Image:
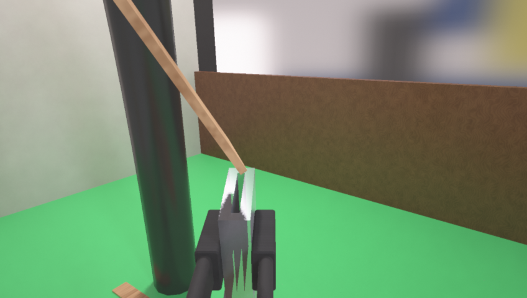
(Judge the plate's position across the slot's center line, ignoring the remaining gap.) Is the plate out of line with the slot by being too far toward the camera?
No
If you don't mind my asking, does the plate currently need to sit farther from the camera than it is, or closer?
closer
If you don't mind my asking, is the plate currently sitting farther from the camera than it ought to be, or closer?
farther
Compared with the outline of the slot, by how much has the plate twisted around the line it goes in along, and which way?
Anticlockwise, 20.6°.
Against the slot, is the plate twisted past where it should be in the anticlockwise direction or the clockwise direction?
anticlockwise
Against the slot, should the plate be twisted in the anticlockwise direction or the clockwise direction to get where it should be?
clockwise
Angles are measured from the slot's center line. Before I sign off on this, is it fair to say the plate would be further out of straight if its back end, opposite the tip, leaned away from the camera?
No
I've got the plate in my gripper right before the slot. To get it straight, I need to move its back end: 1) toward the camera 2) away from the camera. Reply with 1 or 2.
2
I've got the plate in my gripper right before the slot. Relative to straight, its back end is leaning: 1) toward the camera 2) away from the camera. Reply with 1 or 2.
1
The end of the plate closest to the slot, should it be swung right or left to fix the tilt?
It should be swung left.
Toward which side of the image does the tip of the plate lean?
Right
